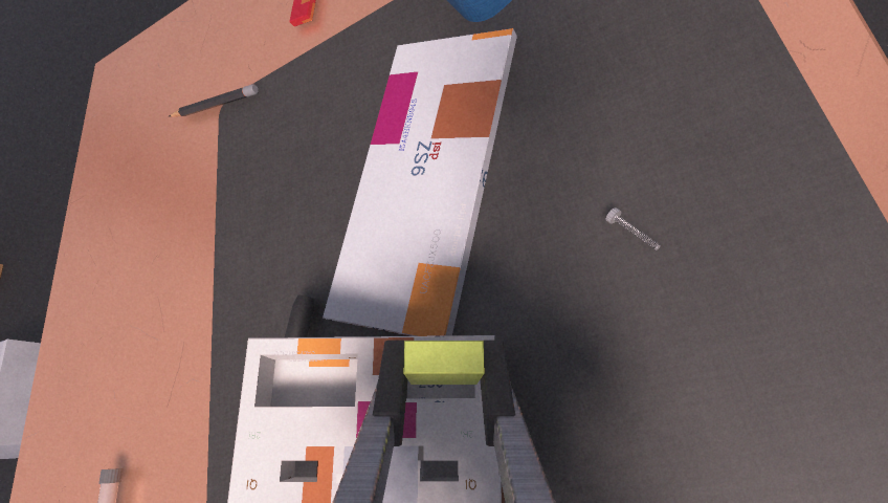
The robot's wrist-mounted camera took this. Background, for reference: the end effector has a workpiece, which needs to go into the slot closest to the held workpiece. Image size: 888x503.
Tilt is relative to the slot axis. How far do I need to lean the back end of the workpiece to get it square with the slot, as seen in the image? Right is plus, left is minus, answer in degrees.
-2°

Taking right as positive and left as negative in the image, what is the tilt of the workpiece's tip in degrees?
-2°

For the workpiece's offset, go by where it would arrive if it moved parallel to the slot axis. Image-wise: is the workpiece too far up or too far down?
Too far up

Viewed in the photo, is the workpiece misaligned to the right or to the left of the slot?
Right

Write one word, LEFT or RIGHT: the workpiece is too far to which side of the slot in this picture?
RIGHT

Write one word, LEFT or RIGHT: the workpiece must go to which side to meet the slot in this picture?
LEFT
